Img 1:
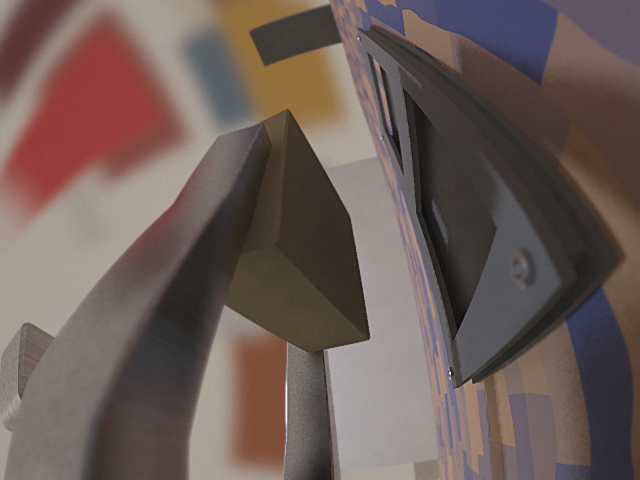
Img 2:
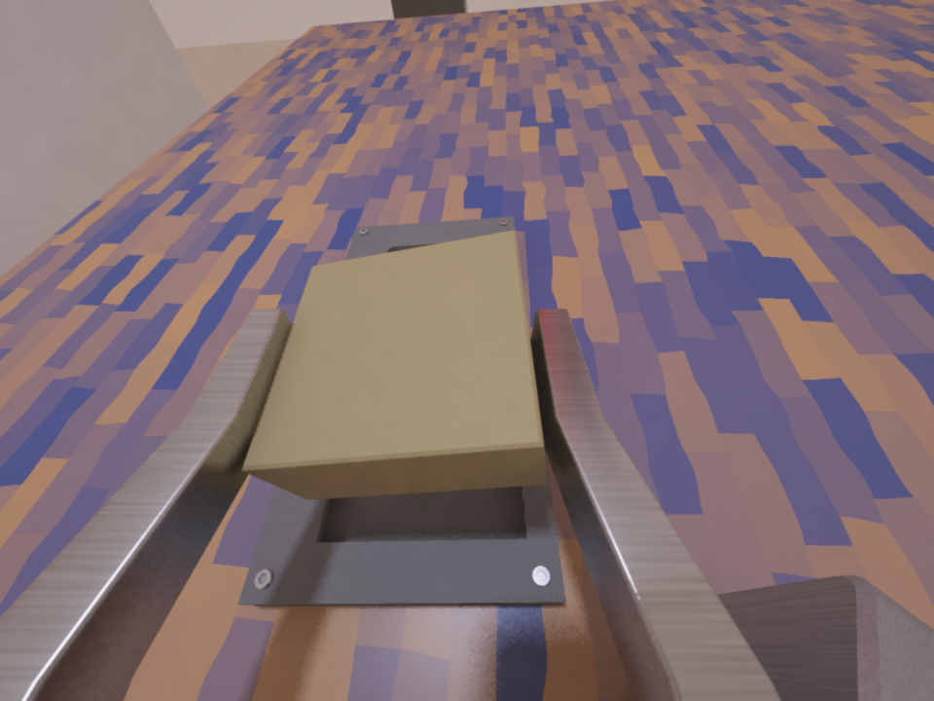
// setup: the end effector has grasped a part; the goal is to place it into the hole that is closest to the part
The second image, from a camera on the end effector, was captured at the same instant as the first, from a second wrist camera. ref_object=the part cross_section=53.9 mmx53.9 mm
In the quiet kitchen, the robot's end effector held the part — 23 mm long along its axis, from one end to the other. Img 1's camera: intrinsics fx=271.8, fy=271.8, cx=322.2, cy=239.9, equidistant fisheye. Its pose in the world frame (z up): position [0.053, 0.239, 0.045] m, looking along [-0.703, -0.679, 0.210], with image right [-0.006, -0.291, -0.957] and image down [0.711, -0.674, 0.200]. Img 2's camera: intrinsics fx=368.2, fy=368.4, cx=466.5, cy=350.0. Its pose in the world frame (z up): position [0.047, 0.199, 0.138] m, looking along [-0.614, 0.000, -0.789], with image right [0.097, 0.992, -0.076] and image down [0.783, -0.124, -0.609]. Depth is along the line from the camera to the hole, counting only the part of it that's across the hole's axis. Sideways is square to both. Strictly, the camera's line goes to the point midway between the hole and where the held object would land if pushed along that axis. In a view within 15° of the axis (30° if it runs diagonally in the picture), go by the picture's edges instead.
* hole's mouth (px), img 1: (437, 217)
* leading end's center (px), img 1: (331, 223)
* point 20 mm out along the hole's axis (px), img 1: (371, 230)
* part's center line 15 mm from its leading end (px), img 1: (285, 239)
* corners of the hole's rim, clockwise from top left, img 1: (402, 86), (497, 228), (452, 342), (416, 213)
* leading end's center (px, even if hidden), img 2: (428, 385)
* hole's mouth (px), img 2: (427, 440)
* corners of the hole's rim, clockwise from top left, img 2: (355, 369), (511, 362), (527, 539), (316, 542)
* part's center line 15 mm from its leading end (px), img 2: (409, 352)
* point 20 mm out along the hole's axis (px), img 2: (415, 410)
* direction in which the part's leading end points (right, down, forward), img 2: [0.21, 0.57, 0.80]
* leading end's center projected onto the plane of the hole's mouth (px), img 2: (443, 436)
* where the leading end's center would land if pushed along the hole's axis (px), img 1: (436, 201)

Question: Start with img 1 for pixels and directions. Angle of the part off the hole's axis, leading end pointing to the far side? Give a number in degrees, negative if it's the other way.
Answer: -4

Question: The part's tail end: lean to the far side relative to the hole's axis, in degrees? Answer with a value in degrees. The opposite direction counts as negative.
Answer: 4

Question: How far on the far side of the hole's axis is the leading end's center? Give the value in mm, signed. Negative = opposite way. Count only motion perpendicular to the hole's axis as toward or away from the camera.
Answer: -3

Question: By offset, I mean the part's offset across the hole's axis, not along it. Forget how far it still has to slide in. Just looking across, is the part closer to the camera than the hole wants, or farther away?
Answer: closer

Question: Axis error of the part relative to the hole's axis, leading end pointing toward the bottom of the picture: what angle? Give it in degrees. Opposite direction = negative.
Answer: -7

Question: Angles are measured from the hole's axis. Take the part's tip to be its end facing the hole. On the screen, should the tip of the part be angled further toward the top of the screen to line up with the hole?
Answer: No

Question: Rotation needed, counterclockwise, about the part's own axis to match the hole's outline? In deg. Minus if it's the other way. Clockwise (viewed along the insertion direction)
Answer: 0
